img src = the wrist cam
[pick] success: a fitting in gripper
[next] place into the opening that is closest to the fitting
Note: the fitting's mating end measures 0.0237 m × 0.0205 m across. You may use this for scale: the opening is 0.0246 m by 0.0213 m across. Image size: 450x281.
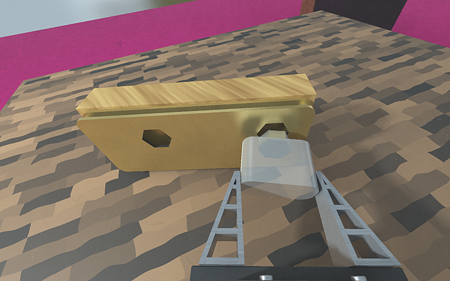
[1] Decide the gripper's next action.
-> Tilt the fitting's back end 7 degrees to the right and 3 degrees toward the viewer, pivoting on its tip. Twist it 4 degrees anticlockwise, as seen from its back end. Shift the fitting 3 mm toward the viewer. Then slide it straight in.
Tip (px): (273, 138)
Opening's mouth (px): (272, 133)
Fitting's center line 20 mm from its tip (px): (275, 161)
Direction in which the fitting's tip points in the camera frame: [0.10, -0.80, 0.59]
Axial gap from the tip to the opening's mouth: 3 mm
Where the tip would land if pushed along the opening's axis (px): (273, 135)
